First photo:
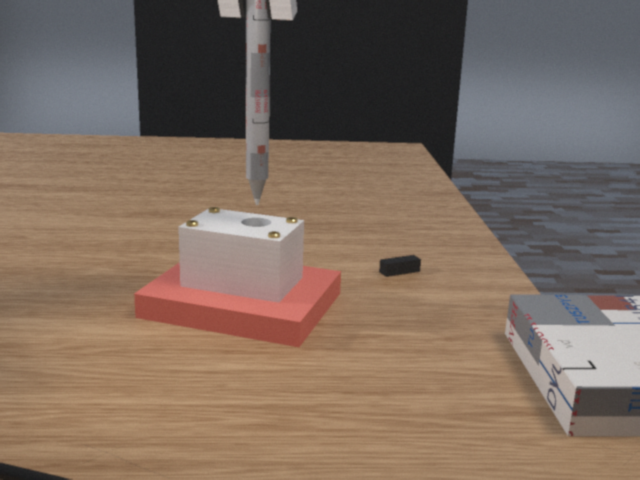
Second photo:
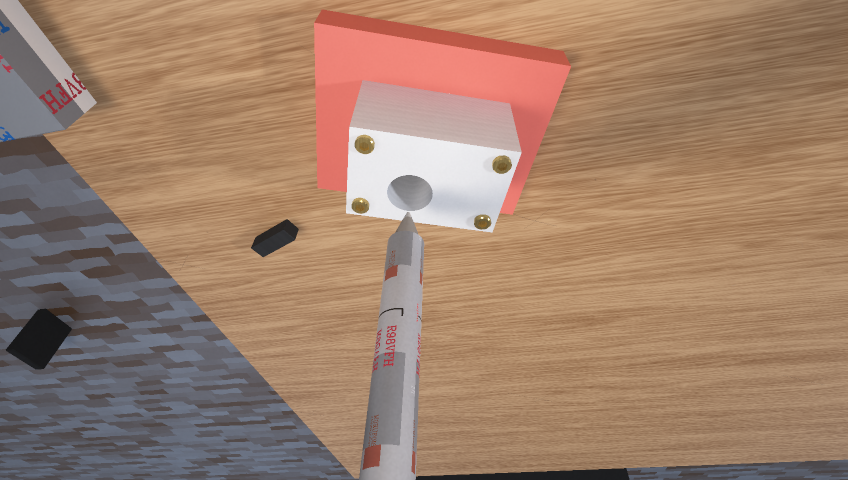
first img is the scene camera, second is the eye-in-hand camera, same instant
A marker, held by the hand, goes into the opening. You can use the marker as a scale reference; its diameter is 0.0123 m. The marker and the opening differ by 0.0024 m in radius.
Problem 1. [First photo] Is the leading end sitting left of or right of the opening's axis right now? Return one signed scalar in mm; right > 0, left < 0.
0.3
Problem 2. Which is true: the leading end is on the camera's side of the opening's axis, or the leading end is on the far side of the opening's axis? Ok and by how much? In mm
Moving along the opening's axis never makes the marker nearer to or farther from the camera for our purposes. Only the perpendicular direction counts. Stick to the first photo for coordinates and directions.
Far side, 1.1 mm
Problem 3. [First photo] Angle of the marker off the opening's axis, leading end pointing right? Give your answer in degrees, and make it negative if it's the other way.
0
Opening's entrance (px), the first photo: (256, 222)
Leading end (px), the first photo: (257, 204)
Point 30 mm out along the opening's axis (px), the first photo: (256, 170)
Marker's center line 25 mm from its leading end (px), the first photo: (257, 161)
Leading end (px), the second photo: (408, 213)
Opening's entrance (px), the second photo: (409, 193)
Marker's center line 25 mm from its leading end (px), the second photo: (404, 264)
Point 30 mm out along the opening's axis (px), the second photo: (405, 251)
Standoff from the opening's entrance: 9.8 mm
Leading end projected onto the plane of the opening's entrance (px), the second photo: (409, 196)
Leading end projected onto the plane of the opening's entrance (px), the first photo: (257, 221)
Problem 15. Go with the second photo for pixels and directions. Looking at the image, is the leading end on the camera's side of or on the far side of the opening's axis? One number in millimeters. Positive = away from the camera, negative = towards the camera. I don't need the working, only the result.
1.1
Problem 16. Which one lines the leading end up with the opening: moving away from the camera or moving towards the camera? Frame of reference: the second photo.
Towards
